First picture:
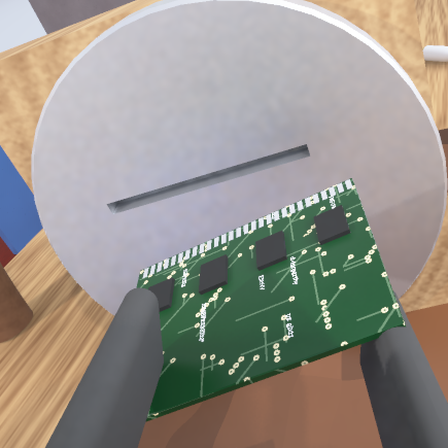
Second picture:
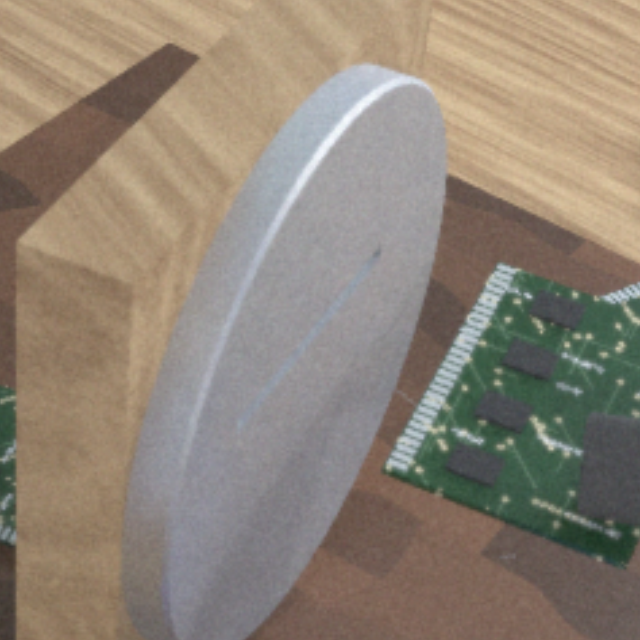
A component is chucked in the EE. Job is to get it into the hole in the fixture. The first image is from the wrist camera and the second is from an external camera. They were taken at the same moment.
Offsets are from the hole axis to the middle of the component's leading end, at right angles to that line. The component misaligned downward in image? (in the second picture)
No
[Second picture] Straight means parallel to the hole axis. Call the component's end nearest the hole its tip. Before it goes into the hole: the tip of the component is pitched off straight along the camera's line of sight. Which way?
Toward the lens
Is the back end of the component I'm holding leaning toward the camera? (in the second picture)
No.
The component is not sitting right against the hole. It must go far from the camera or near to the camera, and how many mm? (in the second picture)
Near to the camera, by 11 mm.
